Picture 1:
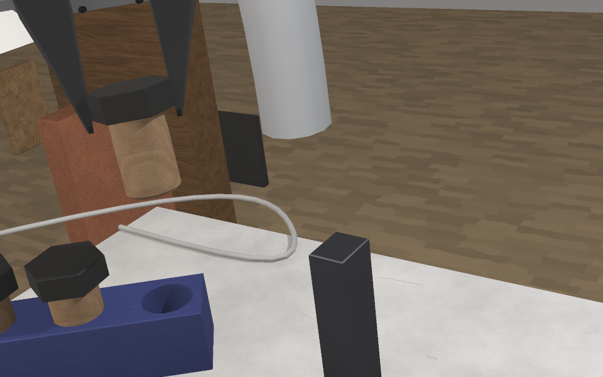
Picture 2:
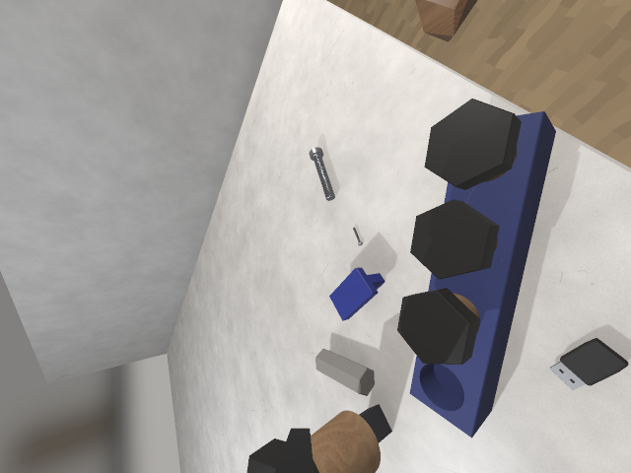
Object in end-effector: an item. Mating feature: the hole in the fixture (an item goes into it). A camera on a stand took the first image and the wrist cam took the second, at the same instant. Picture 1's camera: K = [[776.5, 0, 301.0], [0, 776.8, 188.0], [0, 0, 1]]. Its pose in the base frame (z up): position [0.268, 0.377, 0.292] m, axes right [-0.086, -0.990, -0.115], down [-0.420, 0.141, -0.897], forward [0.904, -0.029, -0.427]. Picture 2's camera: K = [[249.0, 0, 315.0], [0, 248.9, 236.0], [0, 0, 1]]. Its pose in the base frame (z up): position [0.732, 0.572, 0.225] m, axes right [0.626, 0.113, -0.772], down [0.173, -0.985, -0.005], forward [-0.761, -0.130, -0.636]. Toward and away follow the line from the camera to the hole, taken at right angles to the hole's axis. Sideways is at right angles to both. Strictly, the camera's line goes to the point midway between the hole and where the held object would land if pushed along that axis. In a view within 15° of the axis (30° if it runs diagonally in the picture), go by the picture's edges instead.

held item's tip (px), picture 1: [154, 190]
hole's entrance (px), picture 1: [167, 298]
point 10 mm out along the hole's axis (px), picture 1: [164, 284]
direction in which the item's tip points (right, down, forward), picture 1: [0.18, 0.93, 0.32]
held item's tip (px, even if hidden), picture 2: [357, 439]
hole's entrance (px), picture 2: [440, 386]
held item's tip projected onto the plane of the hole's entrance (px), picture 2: [424, 387]
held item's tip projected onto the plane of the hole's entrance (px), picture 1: [179, 305]

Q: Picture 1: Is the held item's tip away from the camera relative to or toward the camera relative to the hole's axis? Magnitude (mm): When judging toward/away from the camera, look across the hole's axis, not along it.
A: toward, 12 mm

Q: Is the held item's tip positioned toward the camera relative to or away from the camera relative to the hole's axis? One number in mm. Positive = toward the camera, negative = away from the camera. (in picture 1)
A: 12

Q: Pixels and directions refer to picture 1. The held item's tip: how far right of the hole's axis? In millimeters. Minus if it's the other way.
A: 6

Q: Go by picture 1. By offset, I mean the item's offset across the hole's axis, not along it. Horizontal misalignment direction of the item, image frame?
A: right

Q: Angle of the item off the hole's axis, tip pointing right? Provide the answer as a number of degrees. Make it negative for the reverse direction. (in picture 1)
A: 2

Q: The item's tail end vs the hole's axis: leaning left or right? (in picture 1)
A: left

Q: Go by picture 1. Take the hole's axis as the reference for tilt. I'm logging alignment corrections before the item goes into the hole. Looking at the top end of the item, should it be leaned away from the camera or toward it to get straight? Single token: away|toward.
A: toward

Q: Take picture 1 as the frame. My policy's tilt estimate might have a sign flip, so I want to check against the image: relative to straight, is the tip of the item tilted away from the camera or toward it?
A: The tip is tilted toward the camera.

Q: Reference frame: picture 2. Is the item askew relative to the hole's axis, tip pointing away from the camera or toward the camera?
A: away
